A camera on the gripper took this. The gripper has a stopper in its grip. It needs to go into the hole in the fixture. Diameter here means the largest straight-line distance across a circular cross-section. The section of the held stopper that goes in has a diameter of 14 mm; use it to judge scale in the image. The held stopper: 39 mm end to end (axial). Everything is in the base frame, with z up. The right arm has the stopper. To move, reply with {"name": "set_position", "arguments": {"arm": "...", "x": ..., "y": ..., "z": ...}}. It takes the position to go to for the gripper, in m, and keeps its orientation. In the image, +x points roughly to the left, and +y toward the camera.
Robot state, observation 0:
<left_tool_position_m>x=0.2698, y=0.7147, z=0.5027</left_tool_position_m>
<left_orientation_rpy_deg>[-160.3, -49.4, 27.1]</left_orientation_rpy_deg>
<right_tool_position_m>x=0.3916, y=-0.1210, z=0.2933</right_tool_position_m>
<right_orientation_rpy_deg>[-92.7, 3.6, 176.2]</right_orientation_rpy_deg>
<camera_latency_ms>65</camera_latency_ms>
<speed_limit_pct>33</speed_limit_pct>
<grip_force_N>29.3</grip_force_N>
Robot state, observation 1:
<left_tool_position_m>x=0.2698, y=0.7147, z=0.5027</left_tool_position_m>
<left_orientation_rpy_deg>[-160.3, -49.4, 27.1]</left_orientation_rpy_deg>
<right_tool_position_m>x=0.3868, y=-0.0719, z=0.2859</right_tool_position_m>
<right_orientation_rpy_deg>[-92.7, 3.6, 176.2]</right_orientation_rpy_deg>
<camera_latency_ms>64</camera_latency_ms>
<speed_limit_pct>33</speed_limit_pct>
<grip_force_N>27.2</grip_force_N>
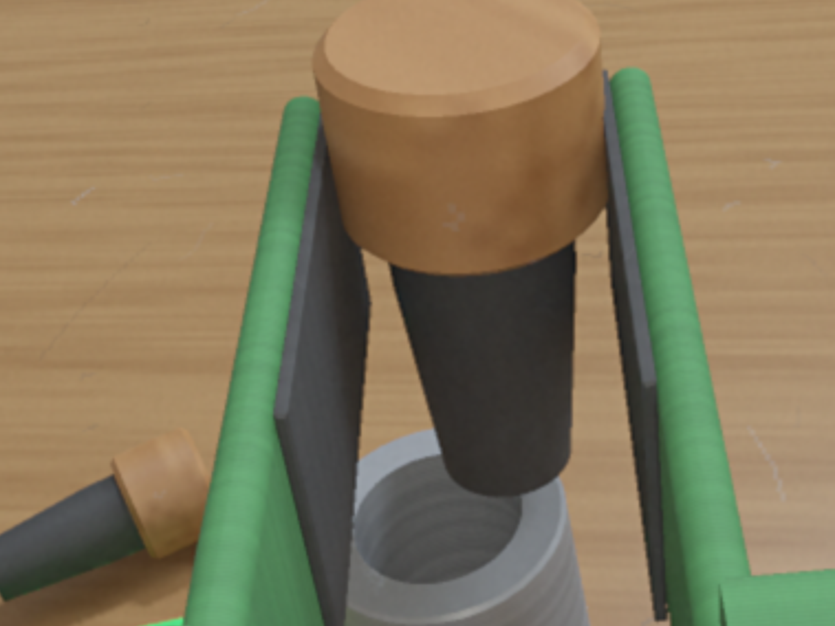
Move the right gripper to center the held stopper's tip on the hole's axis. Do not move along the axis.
{"name": "set_position", "arguments": {"arm": "right", "x": 0.3935, "y": -0.0700, "z": 0.2859}}
